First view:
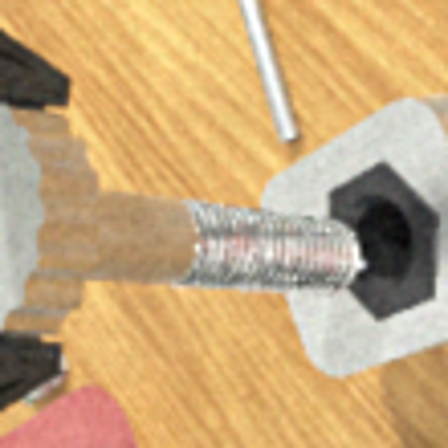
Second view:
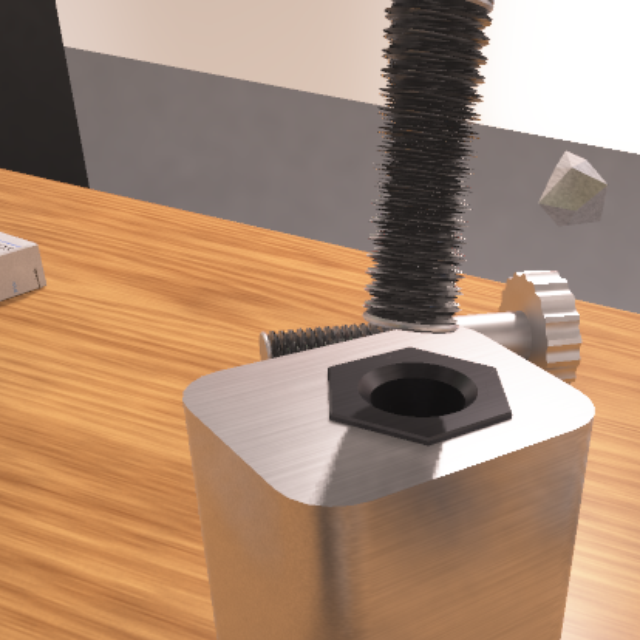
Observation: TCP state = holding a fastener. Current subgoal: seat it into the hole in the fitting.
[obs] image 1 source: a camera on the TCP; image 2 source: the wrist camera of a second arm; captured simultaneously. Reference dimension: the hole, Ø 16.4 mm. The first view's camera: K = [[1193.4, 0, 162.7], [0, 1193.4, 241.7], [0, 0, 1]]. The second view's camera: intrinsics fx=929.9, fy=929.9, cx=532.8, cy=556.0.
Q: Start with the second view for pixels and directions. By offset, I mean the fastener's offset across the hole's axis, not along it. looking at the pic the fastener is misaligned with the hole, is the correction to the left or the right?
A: to the right
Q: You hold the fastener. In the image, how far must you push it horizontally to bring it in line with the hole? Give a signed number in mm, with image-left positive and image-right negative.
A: -1.5 mm
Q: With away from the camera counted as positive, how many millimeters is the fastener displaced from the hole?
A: -1.6 mm
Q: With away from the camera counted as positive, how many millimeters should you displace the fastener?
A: 1.6 mm
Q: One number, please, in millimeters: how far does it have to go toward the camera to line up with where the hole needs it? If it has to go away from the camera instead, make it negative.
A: -1.6 mm
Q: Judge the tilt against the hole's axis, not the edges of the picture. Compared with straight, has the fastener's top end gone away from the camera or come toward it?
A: Away
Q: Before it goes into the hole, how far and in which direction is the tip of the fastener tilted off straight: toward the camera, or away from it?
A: 15° toward the camera
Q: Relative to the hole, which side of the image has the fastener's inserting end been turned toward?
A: Left
